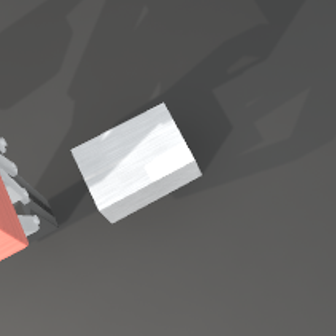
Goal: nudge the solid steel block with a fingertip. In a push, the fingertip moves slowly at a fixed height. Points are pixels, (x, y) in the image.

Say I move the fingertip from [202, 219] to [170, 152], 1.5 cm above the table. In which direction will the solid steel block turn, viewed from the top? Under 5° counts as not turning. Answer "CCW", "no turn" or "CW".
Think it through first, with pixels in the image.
In the image, it goes mostly up.
The center of mass is at [138, 162].
The push's line passes right of the center of mass.
Pushing up, right of the center of mass, turns it counterclockwise.
Answer: CCW
